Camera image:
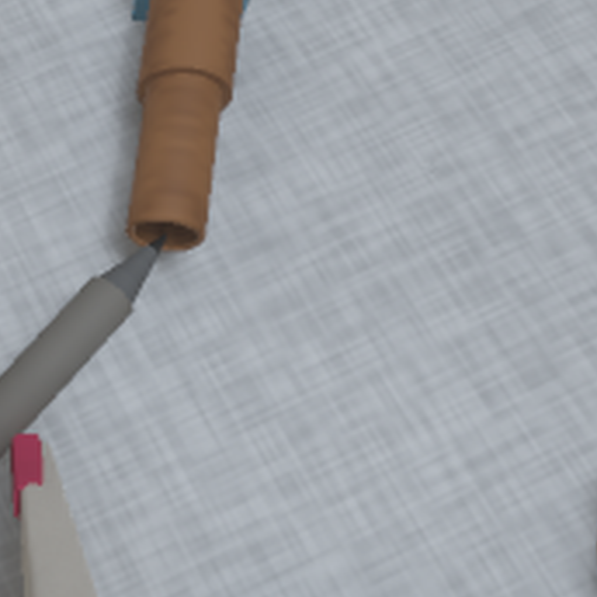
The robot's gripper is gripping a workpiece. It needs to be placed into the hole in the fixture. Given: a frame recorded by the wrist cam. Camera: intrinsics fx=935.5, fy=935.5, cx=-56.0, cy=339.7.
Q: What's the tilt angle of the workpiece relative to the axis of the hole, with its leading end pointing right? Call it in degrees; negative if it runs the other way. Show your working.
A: Leading end at (165, 236)
30 mm back along its center line: (67, 343)
If it were straight, that would be at (146, 378)
The difference has a component of 83.4 px left
At about 5.26 px/mm, that's 83.4 / 5.26 = 15.9 mm
Its rear end leans asin(15.9 / 30) = 32° that way, so its leading end points right
So: +32

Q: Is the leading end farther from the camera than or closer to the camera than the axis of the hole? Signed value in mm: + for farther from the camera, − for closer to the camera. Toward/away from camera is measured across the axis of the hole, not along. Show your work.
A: Leading end at (165, 236), hole at (164, 236)
Gap along the axis ≈ 0.4 mm
Pushed straight in, it lands at (165, 234)
Its miss has a component of 2.0 px closer to the camera
Scale that way ≈ 2.13 px/mm
Offset = 2.0 / 2.13 = 0.9 mm
So: -0.9

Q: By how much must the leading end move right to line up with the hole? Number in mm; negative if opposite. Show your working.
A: Leading end at (165, 236), hole at (164, 236)
Gap along the axis ≈ 0.4 mm
Pushed straight in, it lands at (165, 234)
Its miss has a component of 0.7 px right
Scale that way ≈ 5.1 px/mm
Offset = 0.7 / 5.1 = 0.1 mm
So: -0.1
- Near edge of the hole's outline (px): (166, 223)
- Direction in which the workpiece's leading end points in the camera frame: [0.68, -0.71, 0.17]
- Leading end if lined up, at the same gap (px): (164, 238)
